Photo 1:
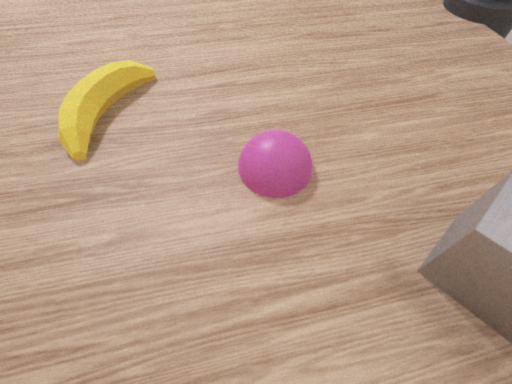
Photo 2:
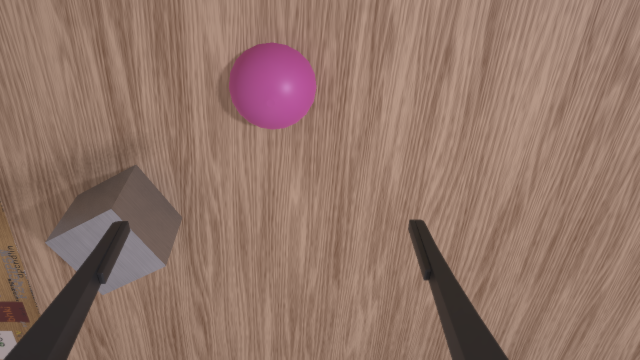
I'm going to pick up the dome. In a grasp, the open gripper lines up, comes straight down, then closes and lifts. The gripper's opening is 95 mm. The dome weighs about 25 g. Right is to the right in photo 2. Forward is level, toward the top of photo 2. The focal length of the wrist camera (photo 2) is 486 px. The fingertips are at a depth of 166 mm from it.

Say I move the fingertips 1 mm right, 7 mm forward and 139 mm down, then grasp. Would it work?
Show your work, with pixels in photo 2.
Open fingertips: (200, 66) and (366, 67)
Their height above the table: 18 mm
Way in: clear.
The fingers overlap it by 3 mm from their tips.
They only catch its edge, so the first finger pushes it aside.
Answer: No
